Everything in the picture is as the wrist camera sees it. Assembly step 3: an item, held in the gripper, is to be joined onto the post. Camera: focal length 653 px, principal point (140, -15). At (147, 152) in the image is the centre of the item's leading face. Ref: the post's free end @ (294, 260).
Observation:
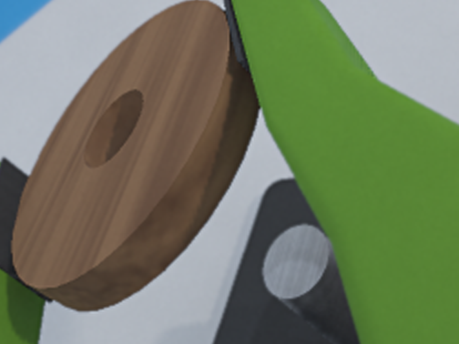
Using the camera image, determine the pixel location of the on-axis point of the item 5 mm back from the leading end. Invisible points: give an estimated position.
(120, 133)
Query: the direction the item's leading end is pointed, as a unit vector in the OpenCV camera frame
[0.74, 0.60, 0.29]
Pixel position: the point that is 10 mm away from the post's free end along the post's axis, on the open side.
(254, 224)
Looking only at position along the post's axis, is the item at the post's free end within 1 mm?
no
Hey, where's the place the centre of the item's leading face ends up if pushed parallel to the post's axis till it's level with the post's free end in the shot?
(281, 268)
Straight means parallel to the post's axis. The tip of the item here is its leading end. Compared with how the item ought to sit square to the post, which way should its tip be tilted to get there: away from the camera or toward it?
Away from the camera
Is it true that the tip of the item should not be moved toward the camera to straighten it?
Yes
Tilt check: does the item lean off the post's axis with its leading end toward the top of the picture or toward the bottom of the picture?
up
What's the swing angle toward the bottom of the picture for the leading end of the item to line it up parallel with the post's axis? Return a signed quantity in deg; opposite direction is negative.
5
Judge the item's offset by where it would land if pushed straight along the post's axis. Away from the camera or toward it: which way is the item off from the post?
away
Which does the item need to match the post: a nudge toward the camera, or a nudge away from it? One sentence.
It needs a nudge toward the camera.
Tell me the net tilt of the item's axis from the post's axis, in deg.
6
